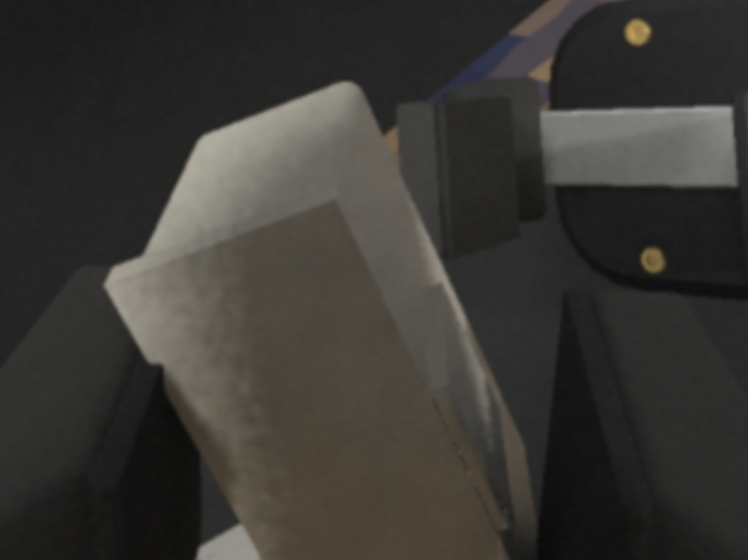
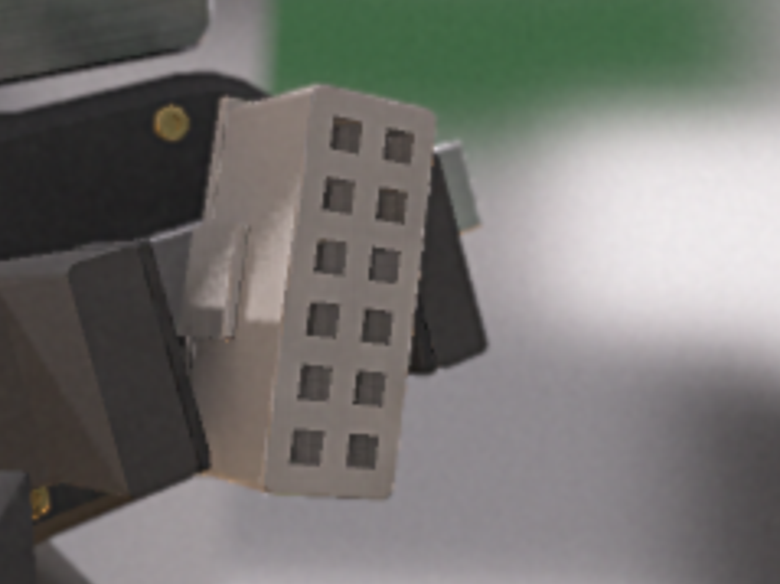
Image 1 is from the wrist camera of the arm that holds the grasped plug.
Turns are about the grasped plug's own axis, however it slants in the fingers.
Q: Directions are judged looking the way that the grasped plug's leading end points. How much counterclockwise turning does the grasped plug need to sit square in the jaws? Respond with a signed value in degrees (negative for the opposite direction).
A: -25.2

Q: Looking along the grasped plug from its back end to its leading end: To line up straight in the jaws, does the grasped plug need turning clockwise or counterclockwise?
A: clockwise

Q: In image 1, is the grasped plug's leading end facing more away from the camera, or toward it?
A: away

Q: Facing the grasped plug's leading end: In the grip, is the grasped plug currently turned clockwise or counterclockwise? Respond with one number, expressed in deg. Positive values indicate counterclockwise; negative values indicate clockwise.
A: -25.2

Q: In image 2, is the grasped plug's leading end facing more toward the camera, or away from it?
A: toward
